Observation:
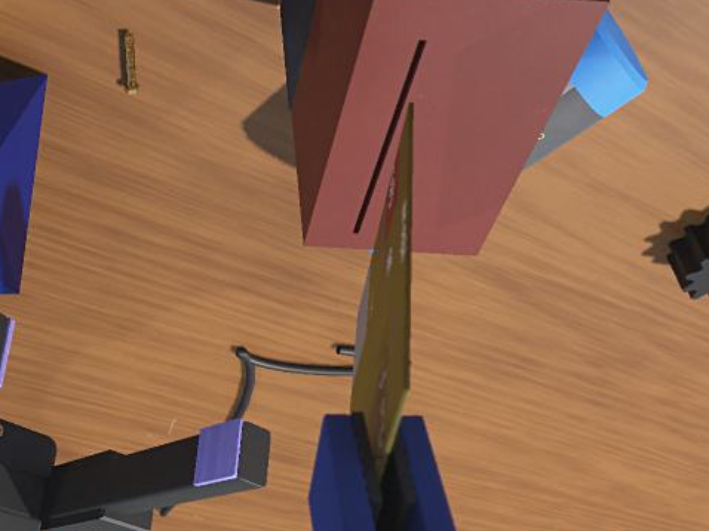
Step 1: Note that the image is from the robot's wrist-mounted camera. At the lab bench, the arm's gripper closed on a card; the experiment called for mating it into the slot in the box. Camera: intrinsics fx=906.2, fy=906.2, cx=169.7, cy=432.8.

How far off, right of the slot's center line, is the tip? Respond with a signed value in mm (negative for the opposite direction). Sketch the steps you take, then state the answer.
Tip at (382, 218), slot at (385, 147)
Gap along the axis ≈ 16.6 mm
Pushed straight in, it lands at (374, 165)
Its miss has a component of 13.5 px left
Scale that way ≈ 4.55 px/mm
Offset = 13.5 / 4.55 = 3.0 mm
So: -3.0
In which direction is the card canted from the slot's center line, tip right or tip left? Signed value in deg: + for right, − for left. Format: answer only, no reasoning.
+6
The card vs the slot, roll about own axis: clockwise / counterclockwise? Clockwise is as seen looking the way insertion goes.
counterclockwise
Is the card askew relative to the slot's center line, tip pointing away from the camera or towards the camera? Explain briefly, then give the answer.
Tip at (382, 218)
50 mm back along its center line: (374, 365)
If it were straight, that would be at (412, 406)
The difference has a component of 38.3 px towards the camera
At about 2.93 px/mm, that's 38.3 / 2.93 = 13.1 mm
Its rear end leans asin(13.1 / 50) = 15° that way, so its tip points away from the camera
So: away
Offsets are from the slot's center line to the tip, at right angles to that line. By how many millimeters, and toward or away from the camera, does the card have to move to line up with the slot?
4.6 mm toward the camera.
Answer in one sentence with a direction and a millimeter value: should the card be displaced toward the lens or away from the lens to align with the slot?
It should be displaced 4.6 mm toward the lens.
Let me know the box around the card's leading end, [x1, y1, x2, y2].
[358, 108, 412, 309]
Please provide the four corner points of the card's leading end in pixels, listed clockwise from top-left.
(407, 108), (412, 108), (362, 309), (358, 309)
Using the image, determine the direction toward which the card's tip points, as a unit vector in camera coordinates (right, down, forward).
[0.19, -0.70, 0.68]
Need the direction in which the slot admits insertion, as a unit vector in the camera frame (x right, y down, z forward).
[0.01, -0.85, 0.52]
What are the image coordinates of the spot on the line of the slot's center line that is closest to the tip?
(394, 200)
